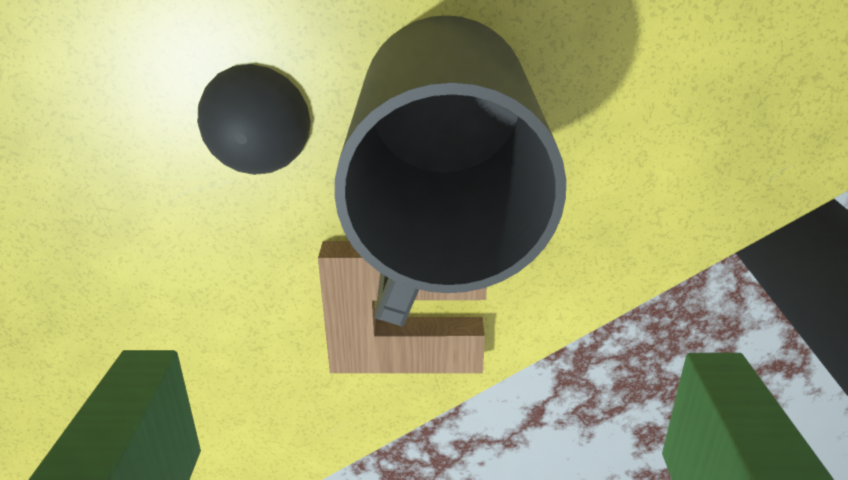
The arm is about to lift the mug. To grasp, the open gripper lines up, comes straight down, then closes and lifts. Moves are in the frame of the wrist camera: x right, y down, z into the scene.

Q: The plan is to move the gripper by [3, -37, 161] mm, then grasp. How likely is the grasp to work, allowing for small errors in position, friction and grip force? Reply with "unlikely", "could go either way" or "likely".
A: unlikely

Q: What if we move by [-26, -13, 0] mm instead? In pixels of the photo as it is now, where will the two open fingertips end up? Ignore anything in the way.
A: [18, 319] and [500, 321]

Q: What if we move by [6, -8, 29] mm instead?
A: [270, 325] and [647, 326]

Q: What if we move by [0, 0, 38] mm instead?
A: [254, 359] and [604, 360]

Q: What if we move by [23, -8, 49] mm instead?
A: [365, 316] and [691, 318]
